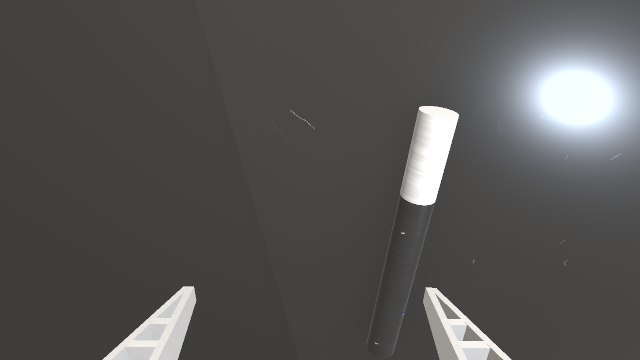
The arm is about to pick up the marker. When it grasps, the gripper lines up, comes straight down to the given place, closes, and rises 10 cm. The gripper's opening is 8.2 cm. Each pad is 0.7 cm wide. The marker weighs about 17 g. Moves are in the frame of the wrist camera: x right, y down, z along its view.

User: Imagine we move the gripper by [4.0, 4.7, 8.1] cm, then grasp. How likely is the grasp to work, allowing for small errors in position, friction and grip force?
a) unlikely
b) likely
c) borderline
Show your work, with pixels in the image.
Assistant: Open fingertips: [312, 333] and [454, 334]
Their height above the table: 0.6 cm
Way in: clear.
The fingers overlap it by 1.0 cm from their tips.
Width at the pads: 1.6 cm
Once gripped, the pads press on it head-on.
Weight: about 17 g
Center of mass: [404, 248], 6.3 cm horizontally from the middle of where it's gripped
The pads can hold that.
Answer: b

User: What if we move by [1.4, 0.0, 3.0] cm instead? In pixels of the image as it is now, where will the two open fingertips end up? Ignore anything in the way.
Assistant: [249, 272] and [436, 273]

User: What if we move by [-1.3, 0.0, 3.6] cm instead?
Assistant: [193, 269] and [374, 270]

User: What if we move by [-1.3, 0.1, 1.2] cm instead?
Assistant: [173, 286] and [383, 287]
